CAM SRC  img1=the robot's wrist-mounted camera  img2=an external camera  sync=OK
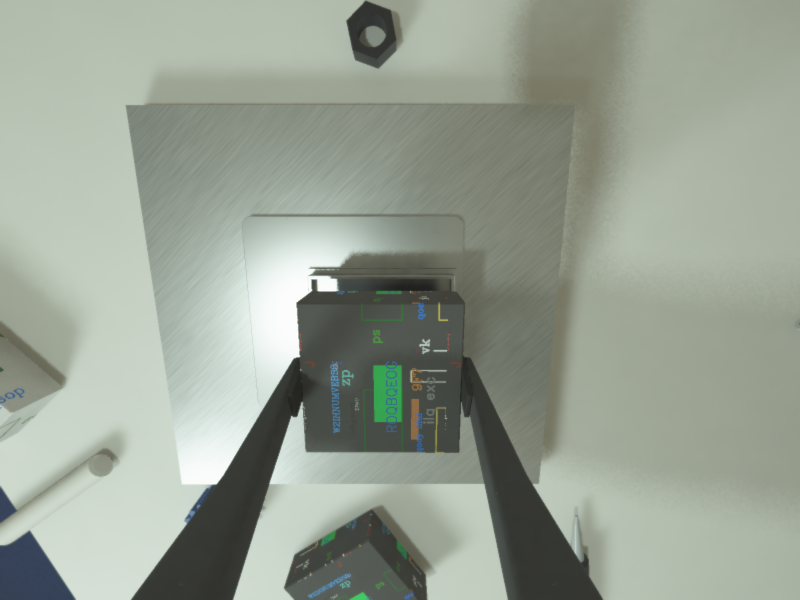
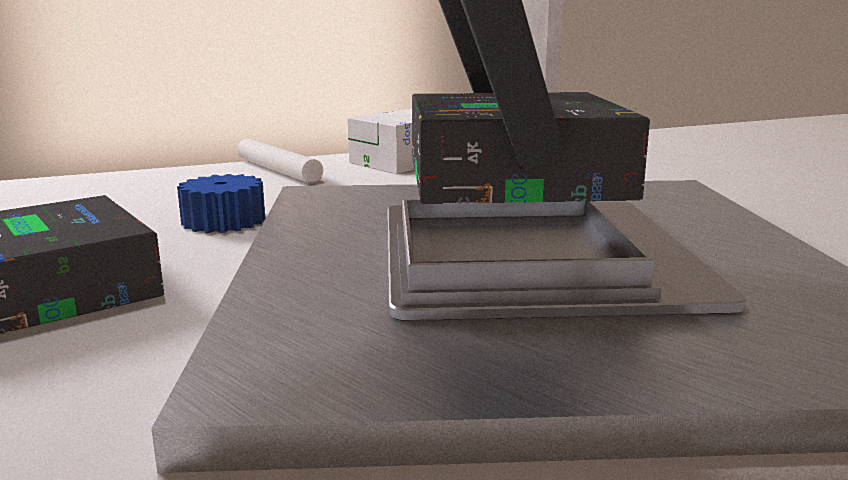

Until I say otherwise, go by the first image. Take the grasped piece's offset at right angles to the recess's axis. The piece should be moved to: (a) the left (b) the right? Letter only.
a
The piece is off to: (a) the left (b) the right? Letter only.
b
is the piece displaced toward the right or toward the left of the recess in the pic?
toward the right
